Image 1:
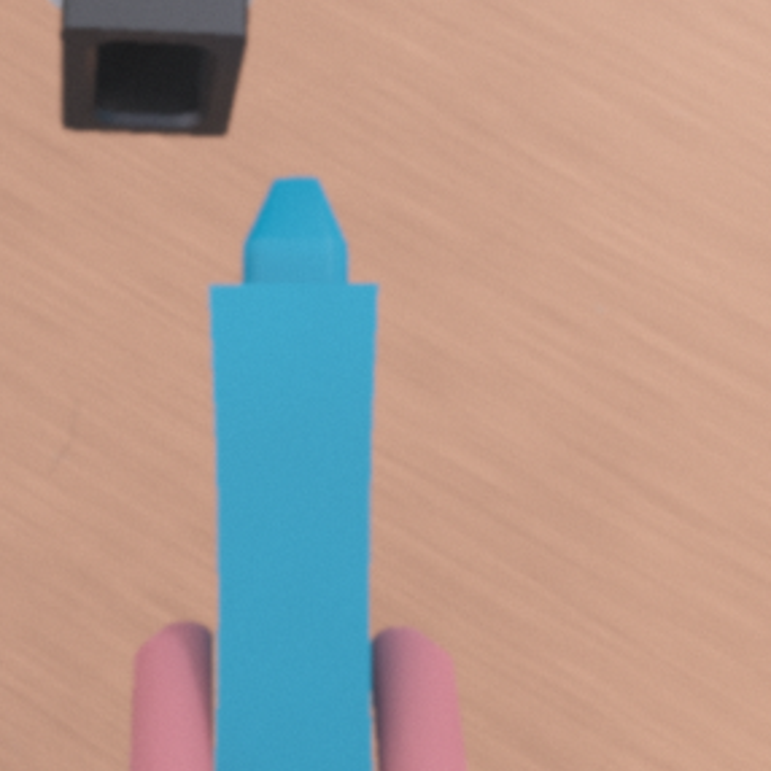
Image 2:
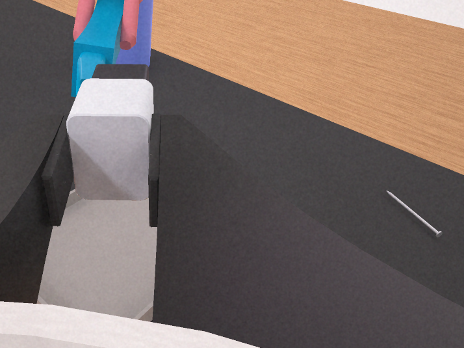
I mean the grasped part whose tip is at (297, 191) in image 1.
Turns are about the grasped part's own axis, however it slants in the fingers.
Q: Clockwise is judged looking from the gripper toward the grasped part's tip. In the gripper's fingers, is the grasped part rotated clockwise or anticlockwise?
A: anticlockwise
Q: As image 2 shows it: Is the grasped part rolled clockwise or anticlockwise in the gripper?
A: clockwise
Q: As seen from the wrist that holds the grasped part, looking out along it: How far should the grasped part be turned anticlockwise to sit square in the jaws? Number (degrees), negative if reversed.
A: -5.8
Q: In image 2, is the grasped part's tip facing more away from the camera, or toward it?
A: toward
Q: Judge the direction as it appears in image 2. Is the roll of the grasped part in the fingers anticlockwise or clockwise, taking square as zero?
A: clockwise
